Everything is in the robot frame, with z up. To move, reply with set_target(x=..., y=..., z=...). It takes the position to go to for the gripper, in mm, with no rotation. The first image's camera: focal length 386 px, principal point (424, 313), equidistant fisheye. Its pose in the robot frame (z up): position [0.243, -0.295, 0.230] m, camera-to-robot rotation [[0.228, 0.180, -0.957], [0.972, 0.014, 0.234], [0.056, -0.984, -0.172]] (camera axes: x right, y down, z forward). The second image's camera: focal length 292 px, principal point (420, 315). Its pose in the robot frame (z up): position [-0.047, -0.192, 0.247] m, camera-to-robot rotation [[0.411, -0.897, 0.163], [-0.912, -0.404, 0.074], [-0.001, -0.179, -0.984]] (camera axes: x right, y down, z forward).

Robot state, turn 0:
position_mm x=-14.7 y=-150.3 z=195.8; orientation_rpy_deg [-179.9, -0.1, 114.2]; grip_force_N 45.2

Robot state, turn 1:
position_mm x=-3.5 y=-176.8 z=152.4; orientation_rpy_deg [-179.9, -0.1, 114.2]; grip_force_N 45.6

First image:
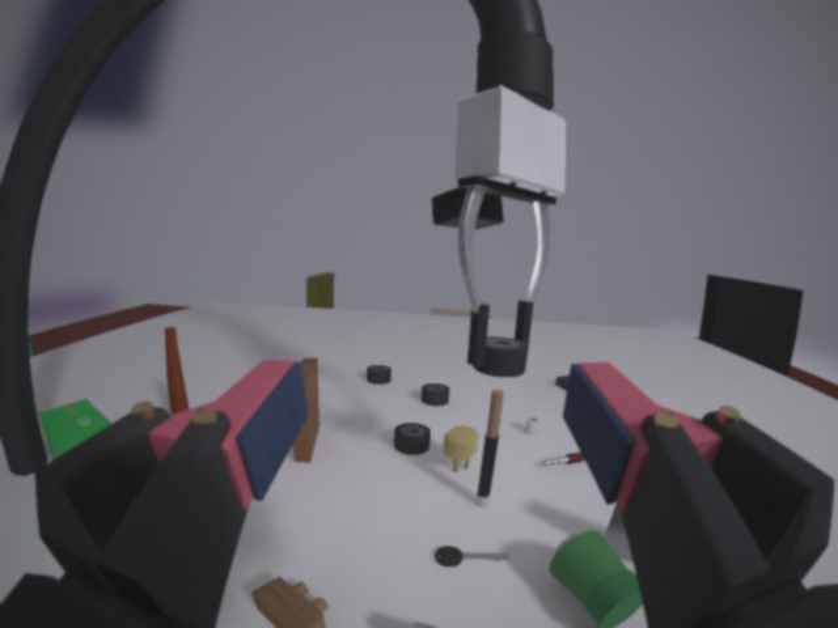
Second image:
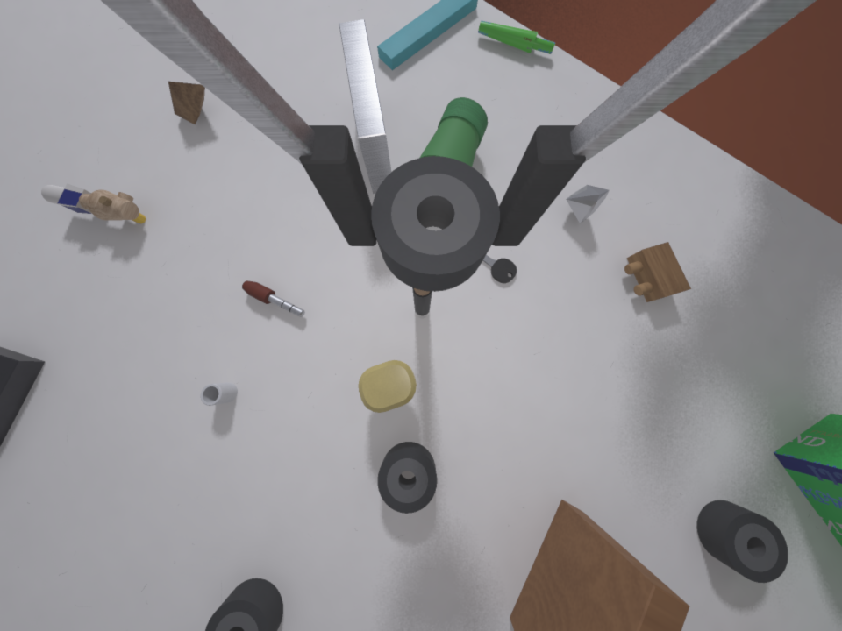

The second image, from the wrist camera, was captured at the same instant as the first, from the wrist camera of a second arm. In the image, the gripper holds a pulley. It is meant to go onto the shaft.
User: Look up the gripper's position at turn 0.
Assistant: x=-14.7 y=-150.3 z=195.8

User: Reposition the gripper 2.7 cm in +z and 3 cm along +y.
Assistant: set_target(x=-3.5, y=-146.8, z=179.4)

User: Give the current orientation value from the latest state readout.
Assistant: [-179.9, -0.1, 114.2]
